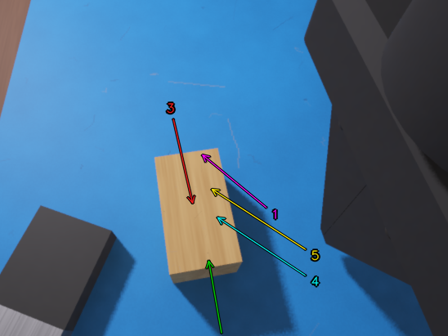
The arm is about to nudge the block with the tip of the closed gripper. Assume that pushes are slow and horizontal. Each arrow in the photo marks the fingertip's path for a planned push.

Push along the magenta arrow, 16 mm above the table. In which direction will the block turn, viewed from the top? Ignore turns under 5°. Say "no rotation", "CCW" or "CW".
CCW
